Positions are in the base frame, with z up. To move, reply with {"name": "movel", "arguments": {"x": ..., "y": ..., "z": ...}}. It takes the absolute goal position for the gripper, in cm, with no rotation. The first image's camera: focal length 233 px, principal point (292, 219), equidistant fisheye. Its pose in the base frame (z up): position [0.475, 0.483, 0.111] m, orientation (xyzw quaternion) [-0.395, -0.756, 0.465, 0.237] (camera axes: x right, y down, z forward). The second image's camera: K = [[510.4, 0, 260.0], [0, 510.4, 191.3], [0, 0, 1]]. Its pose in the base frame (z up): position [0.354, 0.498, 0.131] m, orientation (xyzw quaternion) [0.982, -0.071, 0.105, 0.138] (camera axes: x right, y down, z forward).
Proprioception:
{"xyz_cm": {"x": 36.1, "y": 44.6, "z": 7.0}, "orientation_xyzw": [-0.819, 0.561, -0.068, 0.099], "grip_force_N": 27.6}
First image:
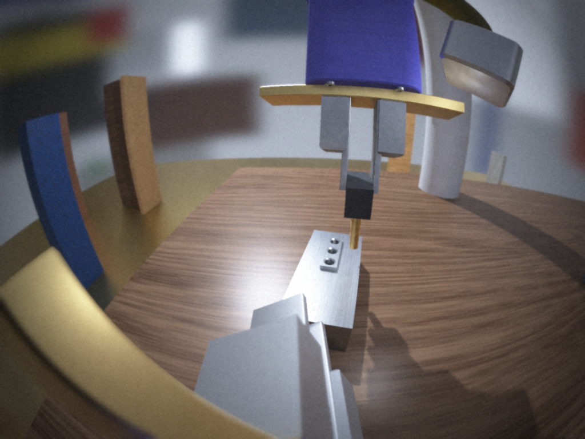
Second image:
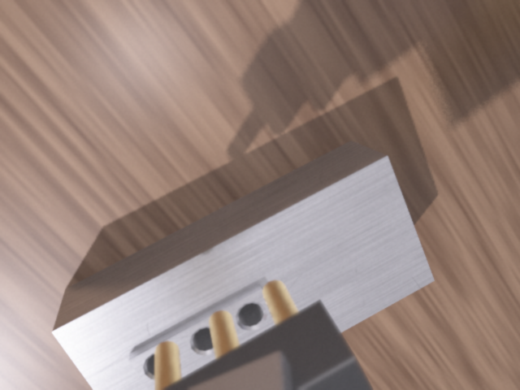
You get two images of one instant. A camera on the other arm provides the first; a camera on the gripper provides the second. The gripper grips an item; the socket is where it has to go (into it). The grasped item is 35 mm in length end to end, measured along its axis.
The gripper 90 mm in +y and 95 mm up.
{"name": "movel", "arguments": {"x": 36.1, "y": 53.6, "z": 16.5}}
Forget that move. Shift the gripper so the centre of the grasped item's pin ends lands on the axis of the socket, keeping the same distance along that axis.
{"name": "movel", "arguments": {"x": 35.8, "y": 43.2, "z": 7.0}}
